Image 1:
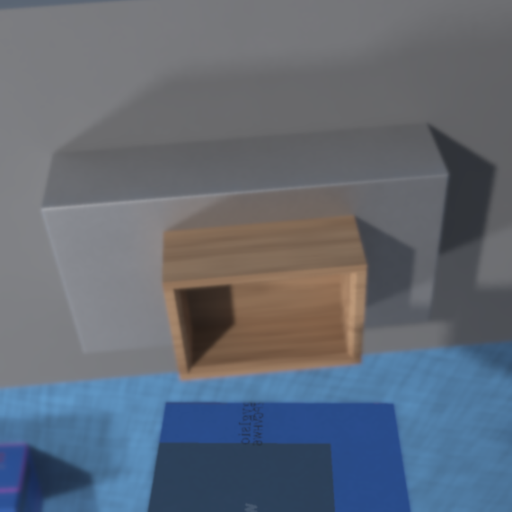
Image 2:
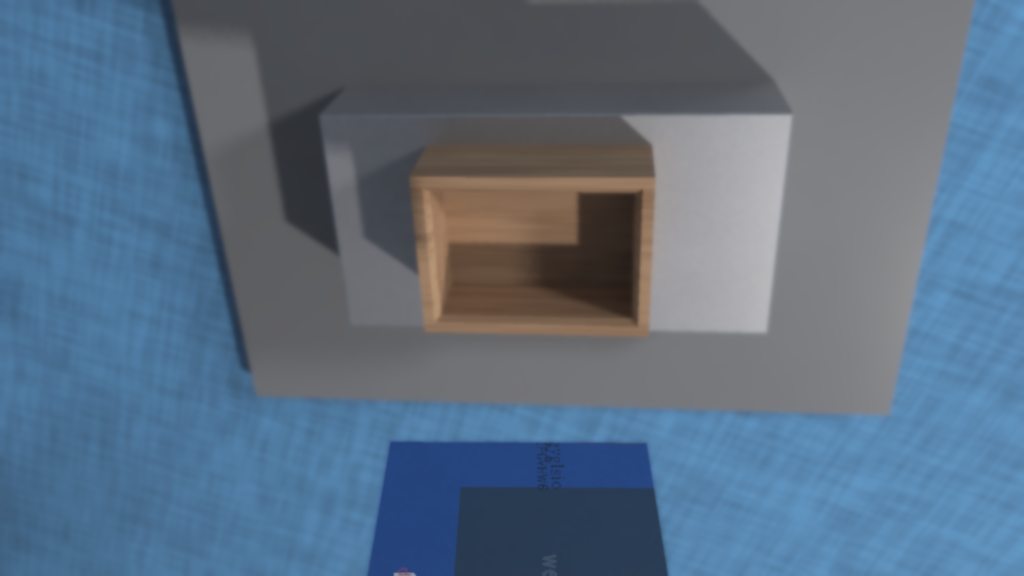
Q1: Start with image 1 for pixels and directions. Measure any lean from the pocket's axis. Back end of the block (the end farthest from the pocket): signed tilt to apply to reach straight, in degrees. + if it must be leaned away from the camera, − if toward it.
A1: 7°
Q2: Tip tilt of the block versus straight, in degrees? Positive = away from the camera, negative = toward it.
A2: +7°
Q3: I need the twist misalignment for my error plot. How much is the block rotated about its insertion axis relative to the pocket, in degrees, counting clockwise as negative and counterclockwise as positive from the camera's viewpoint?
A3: -2°
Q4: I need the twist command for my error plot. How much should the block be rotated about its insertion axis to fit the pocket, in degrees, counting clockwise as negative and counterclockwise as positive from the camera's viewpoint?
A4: 2°
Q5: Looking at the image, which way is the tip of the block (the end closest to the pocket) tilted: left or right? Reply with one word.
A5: right
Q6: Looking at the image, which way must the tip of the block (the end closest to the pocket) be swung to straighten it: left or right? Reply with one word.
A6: left
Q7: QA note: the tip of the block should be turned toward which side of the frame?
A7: Left
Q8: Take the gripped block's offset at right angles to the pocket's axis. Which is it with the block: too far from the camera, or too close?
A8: Too close to the camera, 15.3 mm.
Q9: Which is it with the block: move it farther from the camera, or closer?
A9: Move it farther from the camera, 15.3 mm.
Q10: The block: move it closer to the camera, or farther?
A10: Farther
